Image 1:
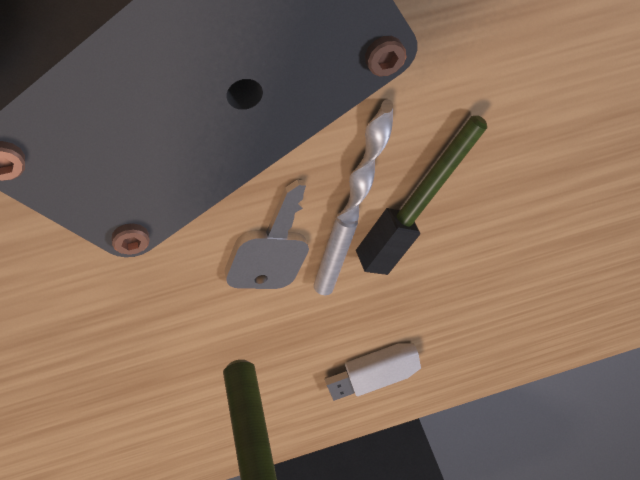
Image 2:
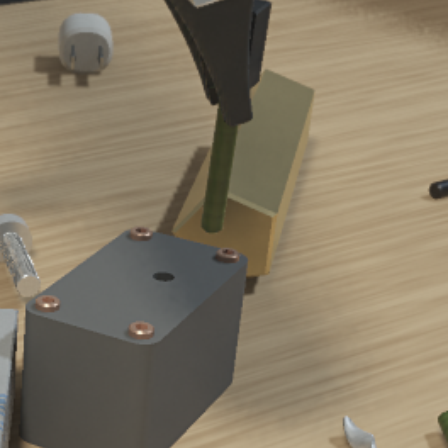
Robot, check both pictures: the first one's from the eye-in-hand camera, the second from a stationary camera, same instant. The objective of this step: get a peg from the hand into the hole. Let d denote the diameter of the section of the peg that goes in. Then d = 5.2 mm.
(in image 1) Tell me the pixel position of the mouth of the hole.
(244, 94)

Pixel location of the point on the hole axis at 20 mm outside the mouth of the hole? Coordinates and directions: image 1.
(274, 180)

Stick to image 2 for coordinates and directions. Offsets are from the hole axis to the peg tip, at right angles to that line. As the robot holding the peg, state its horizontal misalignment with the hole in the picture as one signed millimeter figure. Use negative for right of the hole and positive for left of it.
-11 mm

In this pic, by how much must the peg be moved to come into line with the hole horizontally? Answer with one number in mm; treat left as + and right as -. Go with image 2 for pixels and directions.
+11 mm

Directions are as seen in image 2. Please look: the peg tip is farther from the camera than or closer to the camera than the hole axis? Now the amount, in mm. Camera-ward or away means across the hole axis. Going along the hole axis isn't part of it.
Closer, 31 mm

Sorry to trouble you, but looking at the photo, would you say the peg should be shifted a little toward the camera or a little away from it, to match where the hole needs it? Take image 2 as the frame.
away

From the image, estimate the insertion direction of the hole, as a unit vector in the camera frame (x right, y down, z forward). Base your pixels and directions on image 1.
[-0.28, -0.73, 0.63]

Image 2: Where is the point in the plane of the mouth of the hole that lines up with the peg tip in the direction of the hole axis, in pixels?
(199, 333)

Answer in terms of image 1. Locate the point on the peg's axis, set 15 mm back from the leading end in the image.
(254, 454)

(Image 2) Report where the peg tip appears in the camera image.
(211, 229)

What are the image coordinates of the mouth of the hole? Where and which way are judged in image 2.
(163, 276)

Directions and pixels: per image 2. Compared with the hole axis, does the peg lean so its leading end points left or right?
Left

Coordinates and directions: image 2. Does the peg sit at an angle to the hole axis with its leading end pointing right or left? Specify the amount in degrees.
Left, 2 degrees

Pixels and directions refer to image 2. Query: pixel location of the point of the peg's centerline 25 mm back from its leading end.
(225, 134)

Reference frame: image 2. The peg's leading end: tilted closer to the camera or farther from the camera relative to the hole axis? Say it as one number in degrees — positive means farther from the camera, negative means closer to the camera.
+7

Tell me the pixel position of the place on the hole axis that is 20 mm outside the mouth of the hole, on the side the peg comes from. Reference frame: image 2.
(170, 207)

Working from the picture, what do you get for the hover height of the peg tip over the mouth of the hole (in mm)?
28 mm

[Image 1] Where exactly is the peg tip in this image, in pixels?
(237, 364)

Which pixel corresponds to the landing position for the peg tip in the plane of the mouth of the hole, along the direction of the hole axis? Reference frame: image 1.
(209, 240)

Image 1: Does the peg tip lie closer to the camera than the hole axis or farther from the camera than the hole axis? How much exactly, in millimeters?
Farther, 30 mm

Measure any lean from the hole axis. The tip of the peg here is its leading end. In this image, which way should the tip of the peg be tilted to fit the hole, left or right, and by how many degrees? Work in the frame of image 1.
Left, 3 degrees

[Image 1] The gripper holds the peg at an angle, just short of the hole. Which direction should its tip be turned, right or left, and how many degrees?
Left, 3 degrees

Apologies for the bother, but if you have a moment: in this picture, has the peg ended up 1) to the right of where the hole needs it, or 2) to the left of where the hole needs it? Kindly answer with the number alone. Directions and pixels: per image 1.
2

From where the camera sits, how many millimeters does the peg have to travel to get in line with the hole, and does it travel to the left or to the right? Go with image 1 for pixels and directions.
12 mm, to the right
